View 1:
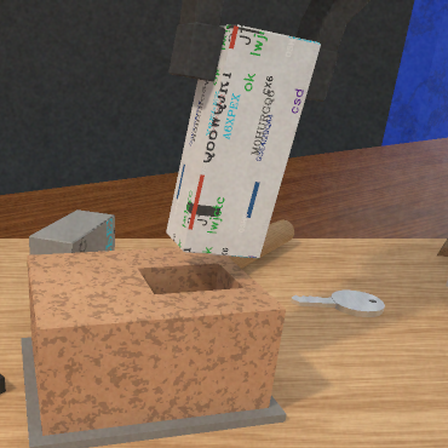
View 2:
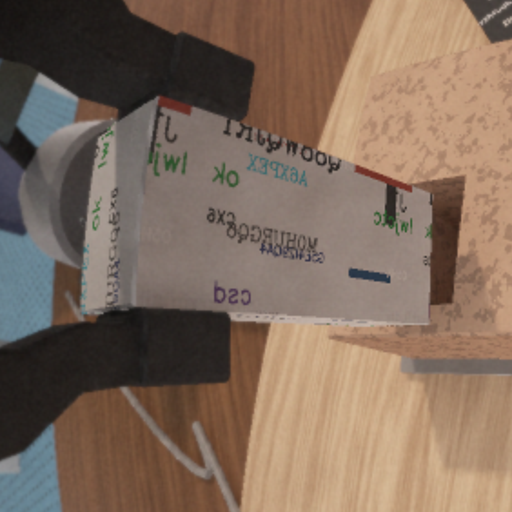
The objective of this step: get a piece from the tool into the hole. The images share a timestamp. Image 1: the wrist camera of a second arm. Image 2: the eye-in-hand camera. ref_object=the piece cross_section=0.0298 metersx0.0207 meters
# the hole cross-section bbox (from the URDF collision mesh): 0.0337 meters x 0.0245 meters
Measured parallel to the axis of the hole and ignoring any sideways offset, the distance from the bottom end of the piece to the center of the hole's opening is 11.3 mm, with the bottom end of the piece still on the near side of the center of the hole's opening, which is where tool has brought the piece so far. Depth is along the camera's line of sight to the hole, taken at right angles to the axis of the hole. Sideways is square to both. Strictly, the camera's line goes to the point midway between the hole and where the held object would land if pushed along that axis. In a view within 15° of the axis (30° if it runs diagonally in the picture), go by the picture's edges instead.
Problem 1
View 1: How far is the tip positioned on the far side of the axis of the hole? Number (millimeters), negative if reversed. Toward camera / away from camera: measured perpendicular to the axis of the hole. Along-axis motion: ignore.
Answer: 5.7
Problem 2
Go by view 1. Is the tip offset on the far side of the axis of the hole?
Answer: yes
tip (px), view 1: (211, 245)
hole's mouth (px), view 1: (188, 277)
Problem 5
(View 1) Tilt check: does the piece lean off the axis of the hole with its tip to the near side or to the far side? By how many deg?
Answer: near side, 3°
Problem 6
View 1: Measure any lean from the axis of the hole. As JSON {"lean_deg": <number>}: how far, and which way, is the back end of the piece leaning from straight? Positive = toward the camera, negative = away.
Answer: {"lean_deg": -3}
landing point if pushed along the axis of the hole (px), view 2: (422, 274)
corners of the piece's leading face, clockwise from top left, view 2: (367, 207), (432, 197), (428, 322), (363, 324)
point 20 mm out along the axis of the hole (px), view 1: (193, 226)
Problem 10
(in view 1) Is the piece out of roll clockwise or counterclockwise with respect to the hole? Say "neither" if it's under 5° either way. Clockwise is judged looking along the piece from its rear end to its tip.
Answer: neither
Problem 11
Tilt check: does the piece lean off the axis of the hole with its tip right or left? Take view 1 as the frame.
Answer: left
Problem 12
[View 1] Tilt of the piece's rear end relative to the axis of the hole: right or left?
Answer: right
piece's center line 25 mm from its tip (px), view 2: (321, 247)
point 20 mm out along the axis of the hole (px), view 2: (369, 216)
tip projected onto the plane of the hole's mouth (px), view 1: (208, 273)
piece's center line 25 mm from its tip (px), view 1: (227, 180)
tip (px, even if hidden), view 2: (395, 262)
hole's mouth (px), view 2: (418, 241)
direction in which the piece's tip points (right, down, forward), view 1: [-0.16, 0.91, 0.39]
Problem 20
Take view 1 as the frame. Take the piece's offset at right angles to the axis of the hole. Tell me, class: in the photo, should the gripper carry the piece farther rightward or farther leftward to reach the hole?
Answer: It should carry it farther leftward.
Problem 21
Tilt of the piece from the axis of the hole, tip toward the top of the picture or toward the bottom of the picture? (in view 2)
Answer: up
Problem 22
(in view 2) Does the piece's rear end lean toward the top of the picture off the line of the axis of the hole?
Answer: no
